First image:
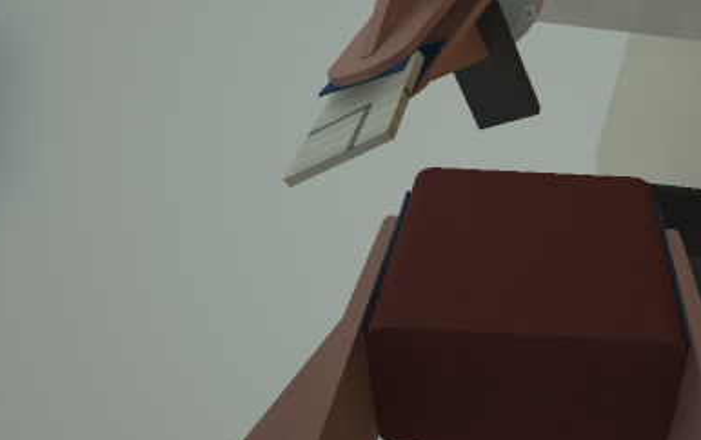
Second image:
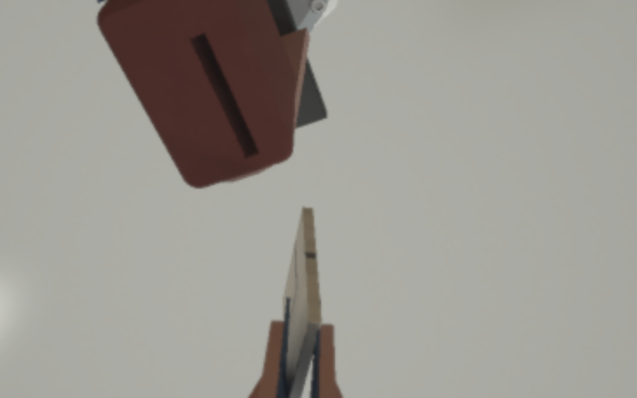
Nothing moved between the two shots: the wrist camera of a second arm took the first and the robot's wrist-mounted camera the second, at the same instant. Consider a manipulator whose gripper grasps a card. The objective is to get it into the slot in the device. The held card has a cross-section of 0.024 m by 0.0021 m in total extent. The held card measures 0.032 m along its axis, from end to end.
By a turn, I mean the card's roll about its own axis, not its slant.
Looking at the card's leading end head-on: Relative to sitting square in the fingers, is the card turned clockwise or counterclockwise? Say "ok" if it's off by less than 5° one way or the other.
counterclockwise
